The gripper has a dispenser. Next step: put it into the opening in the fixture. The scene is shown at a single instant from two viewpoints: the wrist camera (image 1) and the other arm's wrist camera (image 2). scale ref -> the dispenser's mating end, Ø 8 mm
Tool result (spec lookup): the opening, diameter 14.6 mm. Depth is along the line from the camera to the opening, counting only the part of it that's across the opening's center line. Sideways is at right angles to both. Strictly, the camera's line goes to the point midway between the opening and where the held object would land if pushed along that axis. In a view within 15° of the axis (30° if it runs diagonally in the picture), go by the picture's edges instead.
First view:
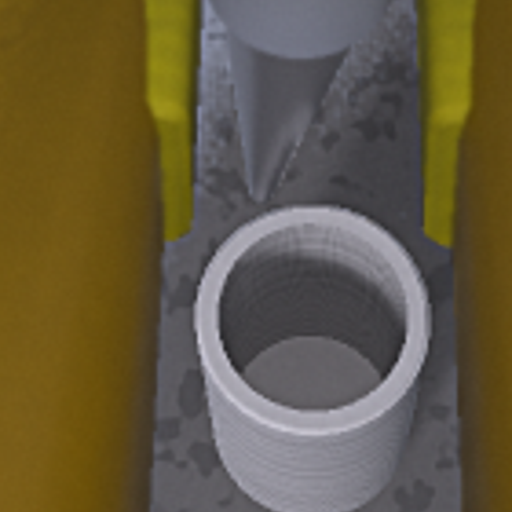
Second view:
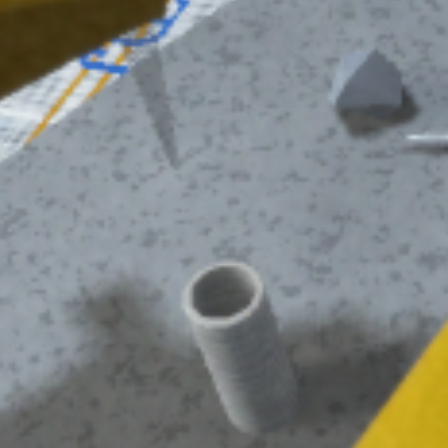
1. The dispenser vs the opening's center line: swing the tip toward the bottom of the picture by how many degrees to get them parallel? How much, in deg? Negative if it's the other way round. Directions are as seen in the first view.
0.0
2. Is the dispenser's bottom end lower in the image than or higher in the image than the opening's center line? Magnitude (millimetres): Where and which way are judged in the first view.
0.2 mm higher
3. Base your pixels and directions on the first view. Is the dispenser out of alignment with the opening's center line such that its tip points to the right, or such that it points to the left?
left
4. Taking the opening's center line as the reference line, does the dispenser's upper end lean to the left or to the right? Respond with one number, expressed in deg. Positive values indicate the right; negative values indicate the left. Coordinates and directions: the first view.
3.5
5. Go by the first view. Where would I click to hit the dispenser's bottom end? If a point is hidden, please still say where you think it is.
[261, 190]
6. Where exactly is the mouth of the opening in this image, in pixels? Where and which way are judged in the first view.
[312, 316]
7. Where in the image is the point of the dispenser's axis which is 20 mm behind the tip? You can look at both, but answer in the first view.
[277, 94]
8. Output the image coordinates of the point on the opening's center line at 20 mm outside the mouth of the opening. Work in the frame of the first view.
[313, 250]
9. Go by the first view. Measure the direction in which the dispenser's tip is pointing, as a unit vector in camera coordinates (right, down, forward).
[0.01, 0.38, 0.93]
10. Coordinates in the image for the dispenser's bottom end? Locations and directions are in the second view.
[176, 167]
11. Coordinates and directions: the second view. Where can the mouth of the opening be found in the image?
[223, 292]
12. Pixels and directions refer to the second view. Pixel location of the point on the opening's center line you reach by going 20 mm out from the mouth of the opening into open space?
[201, 228]
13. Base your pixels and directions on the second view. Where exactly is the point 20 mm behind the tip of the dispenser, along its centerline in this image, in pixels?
[153, 92]
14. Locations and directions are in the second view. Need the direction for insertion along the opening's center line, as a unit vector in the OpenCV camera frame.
[0.03, 0.66, 0.75]
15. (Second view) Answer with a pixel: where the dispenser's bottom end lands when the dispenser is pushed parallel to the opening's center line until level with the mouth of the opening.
[215, 282]
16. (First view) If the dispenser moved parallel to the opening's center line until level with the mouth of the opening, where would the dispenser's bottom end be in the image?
[268, 314]
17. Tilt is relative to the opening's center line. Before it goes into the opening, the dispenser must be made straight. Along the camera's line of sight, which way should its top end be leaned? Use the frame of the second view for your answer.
Away from the camera
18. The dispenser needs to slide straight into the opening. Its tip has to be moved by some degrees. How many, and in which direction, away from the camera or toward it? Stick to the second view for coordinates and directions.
3.3 degrees, toward the camera.
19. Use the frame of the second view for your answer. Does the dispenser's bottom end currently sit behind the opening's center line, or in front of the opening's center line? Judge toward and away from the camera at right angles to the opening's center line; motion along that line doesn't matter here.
behind
